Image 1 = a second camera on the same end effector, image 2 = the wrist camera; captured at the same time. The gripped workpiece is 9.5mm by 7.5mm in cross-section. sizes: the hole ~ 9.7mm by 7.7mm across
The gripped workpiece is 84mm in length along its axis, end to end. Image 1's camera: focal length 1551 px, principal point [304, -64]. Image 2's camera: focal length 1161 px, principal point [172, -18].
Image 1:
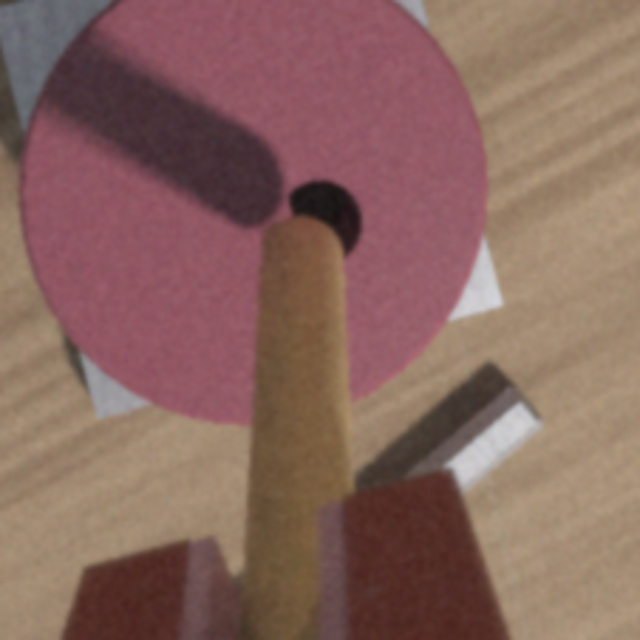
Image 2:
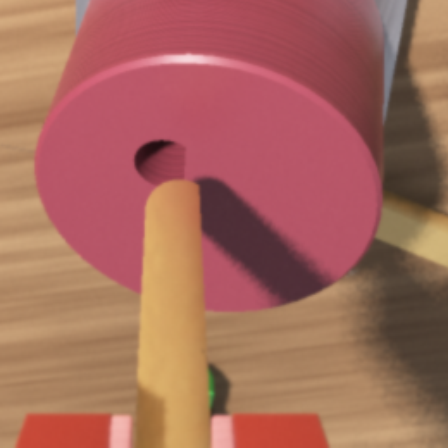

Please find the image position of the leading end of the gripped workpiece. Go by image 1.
[297, 257]
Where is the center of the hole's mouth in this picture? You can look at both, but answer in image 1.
[319, 223]
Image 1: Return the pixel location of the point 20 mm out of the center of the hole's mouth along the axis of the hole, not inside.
[333, 249]
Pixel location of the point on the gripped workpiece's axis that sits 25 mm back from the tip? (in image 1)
[296, 391]
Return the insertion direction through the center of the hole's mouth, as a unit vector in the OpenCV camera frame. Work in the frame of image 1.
[-0.06, 0.05, 1.00]
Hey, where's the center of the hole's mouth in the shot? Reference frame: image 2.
[166, 164]
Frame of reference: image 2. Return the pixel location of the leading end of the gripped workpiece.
[179, 210]
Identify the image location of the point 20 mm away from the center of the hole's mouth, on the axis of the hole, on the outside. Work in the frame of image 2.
[142, 266]
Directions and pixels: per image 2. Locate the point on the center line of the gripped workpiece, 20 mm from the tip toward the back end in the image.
[180, 286]
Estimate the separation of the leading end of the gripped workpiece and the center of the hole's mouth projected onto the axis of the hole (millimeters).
10.2 mm
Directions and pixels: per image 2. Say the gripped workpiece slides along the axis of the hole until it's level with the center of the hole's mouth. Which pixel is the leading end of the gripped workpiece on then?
[189, 160]
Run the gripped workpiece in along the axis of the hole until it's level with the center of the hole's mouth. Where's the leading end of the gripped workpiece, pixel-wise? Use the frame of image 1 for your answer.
[292, 243]
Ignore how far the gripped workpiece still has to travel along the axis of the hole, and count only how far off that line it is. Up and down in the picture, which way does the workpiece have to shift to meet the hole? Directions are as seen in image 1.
Up
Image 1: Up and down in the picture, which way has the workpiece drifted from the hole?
Down
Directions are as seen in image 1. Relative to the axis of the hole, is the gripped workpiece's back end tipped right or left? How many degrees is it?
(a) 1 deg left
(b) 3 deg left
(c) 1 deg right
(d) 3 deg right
b
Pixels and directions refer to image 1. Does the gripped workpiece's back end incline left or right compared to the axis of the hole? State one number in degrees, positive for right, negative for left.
-3
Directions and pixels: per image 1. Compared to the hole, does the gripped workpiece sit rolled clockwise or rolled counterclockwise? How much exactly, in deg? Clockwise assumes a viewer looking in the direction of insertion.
counterclockwise, 3 deg
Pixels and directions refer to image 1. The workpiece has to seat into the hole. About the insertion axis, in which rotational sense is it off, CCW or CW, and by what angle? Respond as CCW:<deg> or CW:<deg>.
CCW:3
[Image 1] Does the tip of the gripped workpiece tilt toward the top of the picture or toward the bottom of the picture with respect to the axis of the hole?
up
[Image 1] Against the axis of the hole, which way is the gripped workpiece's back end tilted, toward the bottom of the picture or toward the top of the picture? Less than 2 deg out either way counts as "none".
down
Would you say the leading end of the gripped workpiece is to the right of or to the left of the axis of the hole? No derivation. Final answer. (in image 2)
right
